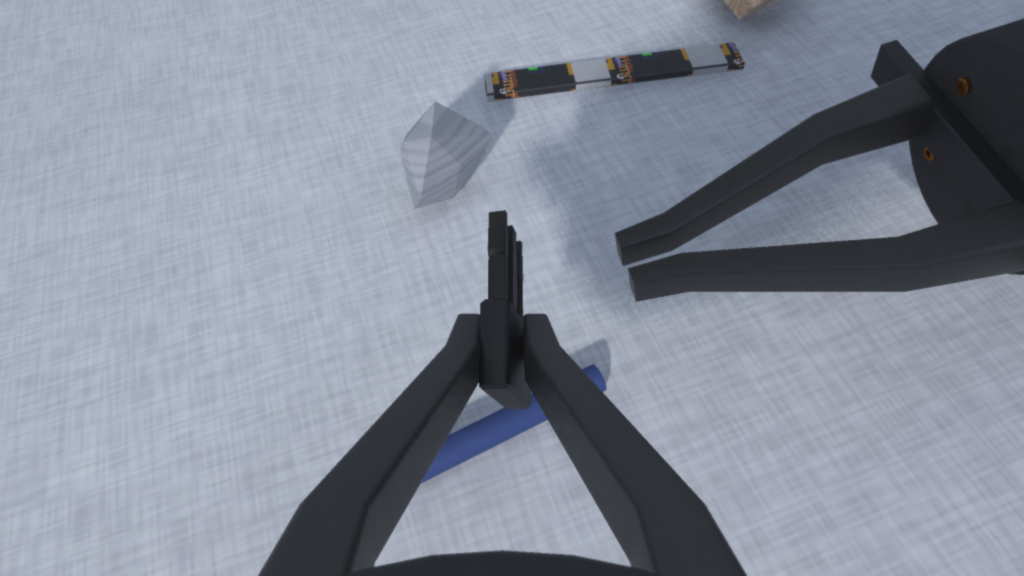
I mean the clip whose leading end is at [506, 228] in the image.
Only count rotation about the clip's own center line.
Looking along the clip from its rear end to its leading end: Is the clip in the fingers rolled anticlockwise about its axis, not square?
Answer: yes
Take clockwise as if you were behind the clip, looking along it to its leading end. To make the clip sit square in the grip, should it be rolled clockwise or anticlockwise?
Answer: clockwise
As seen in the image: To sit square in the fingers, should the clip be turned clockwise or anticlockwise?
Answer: clockwise
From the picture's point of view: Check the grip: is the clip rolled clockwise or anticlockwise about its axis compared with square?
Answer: anticlockwise
